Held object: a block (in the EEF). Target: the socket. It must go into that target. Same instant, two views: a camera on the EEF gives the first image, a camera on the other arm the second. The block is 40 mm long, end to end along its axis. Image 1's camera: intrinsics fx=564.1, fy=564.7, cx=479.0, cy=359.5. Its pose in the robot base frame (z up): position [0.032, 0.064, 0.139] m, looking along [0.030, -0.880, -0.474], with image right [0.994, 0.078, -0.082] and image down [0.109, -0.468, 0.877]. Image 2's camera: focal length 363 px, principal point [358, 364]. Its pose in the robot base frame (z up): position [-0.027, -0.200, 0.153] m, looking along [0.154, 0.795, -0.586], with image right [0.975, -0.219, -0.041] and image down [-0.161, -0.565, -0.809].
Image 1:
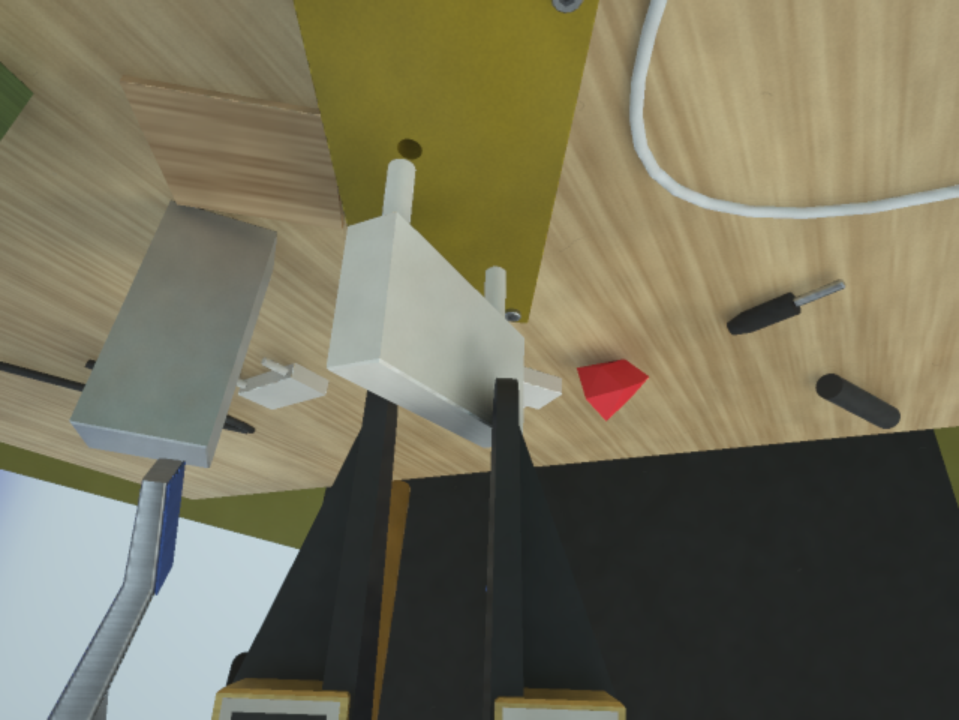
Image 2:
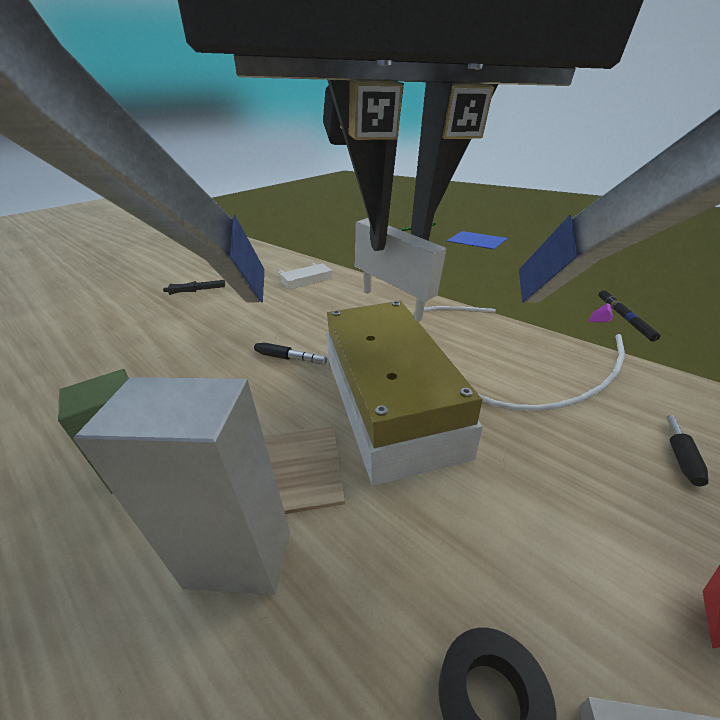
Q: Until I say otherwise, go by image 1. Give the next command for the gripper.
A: Tilt the block's rear end 3 deg left and 6 deg to the near side, pivoting on its leading end. Turn it 29 deg clockwise, as seen from its rear end. Shift the block 9.4 mm left and 19.9 mm to the far side. Then push it straight in.
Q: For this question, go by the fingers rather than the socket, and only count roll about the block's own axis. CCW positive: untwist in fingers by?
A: -29°
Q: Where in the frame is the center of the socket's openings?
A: [414, 210]
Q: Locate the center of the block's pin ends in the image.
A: [455, 225]
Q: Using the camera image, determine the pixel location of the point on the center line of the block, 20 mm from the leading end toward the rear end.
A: [449, 313]
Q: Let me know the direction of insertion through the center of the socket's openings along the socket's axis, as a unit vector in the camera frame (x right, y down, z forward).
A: [0.08, -0.88, 0.47]
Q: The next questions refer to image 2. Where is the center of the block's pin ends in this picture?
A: [391, 304]
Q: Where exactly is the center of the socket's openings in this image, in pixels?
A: [380, 355]
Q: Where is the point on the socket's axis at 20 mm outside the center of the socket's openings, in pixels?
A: [380, 323]
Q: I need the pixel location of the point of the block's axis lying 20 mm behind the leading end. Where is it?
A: [394, 271]
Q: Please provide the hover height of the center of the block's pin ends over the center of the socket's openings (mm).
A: 19.7 mm
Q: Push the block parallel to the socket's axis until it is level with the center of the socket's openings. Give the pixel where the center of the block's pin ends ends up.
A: [390, 335]
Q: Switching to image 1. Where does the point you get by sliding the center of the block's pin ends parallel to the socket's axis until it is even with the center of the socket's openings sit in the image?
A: [464, 156]
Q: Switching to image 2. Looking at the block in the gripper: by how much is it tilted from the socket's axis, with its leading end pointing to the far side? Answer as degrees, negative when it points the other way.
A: 5
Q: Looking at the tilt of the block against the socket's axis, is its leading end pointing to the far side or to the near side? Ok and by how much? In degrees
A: far side, 5 deg
